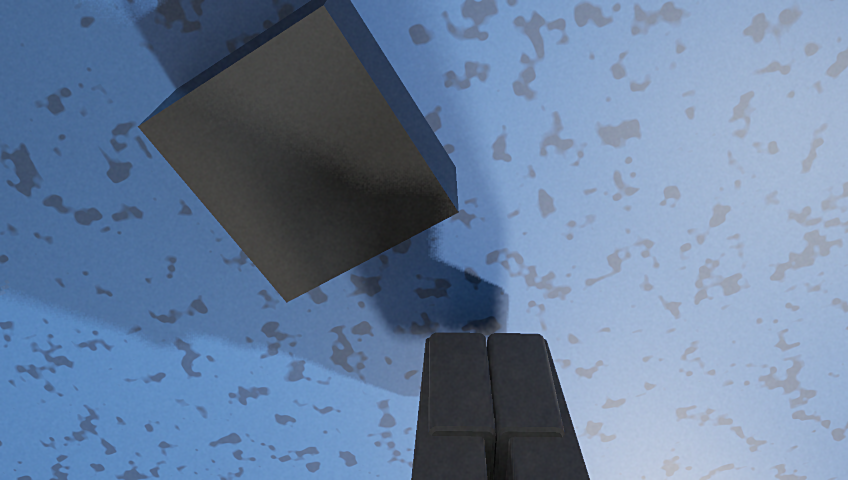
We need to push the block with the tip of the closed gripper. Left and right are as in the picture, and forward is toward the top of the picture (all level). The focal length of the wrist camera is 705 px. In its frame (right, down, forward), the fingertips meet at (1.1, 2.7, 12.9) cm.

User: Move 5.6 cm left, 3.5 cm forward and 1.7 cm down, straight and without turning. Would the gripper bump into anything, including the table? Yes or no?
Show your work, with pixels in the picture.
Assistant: Path of the gripper's tip: (483, 389) to (174, 174)
Height above the table: 1.0 cm to -0.7 cm
After 2.5 cm, a finger hits the block at (295, 296).
Answer: Yes
